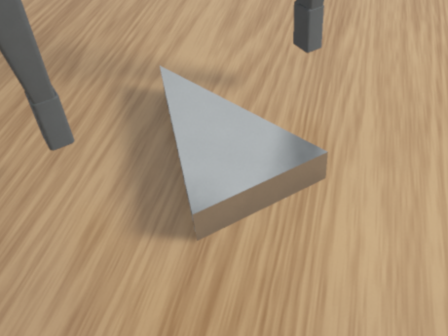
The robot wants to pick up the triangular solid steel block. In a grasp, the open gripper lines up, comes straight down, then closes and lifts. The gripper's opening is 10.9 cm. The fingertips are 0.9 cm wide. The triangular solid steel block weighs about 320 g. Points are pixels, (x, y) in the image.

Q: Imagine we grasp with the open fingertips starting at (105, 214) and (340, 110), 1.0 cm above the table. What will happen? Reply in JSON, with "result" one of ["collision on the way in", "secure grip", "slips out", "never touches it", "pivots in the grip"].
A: {"result": "secure grip"}
